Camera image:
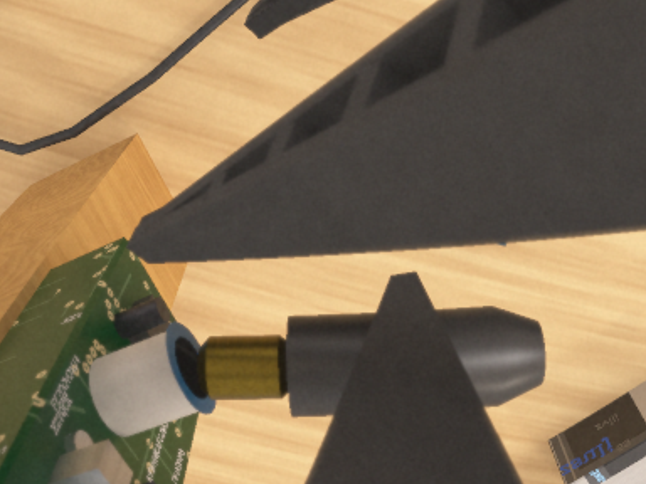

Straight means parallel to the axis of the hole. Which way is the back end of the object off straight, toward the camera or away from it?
Away from the camera, by 9.9°.

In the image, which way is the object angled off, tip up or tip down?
Tip up

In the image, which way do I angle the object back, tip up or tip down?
Tip down
